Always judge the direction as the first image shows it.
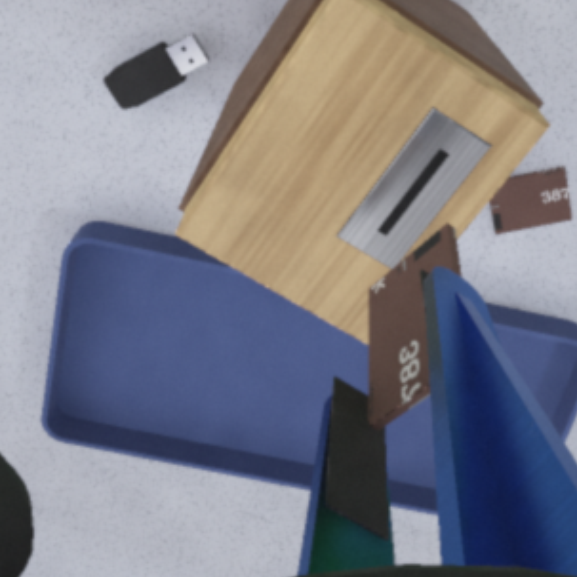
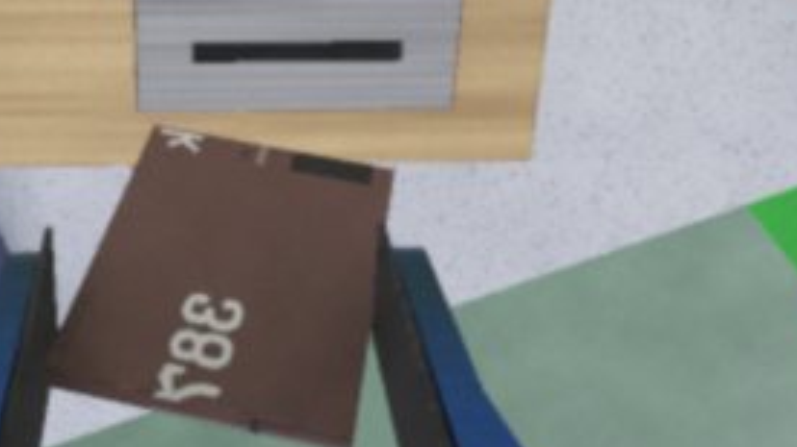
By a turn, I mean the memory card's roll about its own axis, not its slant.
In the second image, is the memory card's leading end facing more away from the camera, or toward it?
Away
